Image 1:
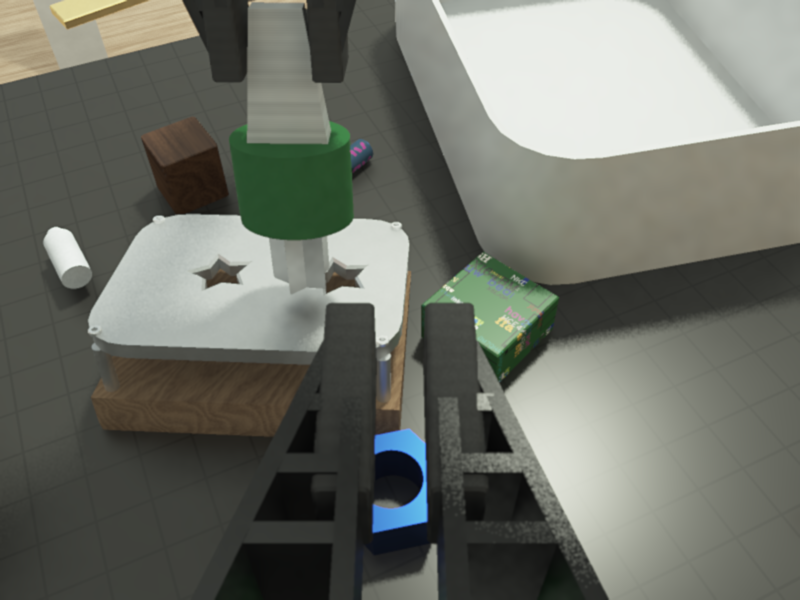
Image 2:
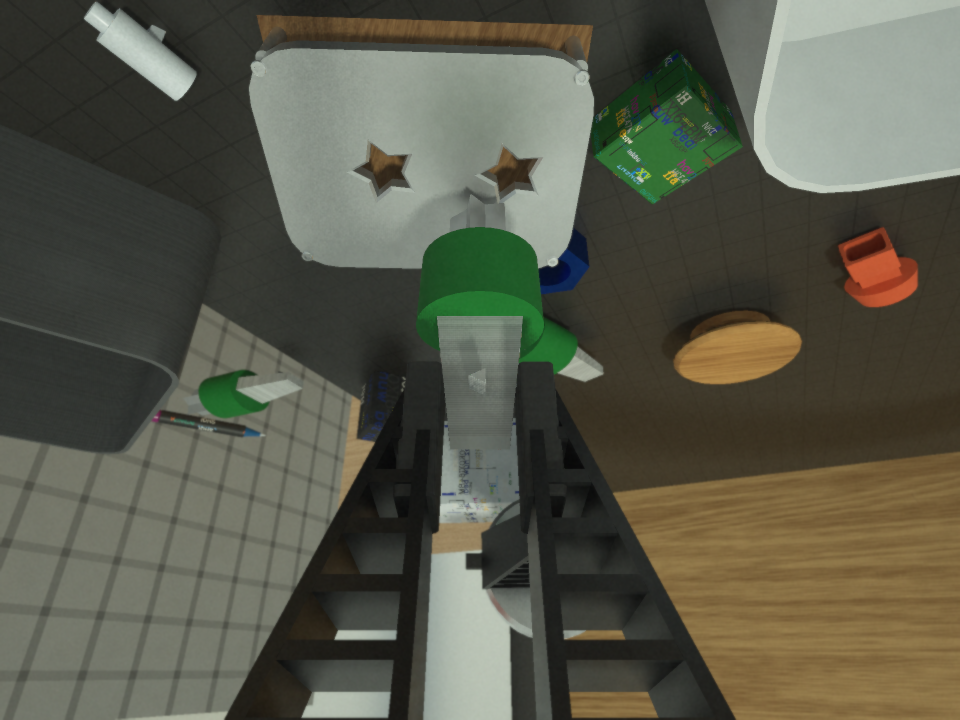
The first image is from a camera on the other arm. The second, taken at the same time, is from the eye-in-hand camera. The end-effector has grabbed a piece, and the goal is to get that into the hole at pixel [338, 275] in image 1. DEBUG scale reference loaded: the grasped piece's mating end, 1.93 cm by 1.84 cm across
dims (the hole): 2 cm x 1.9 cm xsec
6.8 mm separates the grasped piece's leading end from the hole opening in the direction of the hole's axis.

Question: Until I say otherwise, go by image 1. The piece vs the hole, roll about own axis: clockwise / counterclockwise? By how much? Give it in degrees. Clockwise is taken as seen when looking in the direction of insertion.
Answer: 2° counterclockwise
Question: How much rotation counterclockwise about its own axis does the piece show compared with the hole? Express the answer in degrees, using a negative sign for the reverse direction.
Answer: +2
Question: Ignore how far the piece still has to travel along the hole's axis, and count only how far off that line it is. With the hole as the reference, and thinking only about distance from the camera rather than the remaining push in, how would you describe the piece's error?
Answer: Closer to the camera than the target
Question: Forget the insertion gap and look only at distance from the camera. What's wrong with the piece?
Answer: Too close to the camera.
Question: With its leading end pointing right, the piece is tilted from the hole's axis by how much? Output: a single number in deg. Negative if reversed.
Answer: 0
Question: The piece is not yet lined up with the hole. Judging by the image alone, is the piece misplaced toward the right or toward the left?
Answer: Toward the left
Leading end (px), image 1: x=303, y=278
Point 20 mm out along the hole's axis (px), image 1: x=335, y=227
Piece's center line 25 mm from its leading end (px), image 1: x=297, y=215
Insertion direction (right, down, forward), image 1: [0.01, 0.79, 0.61]
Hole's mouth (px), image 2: x=511, y=176
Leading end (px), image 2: x=480, y=217
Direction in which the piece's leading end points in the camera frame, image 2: [0.00, -0.76, 0.65]
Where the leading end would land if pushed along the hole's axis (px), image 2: x=480, y=205
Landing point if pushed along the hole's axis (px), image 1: x=305, y=294
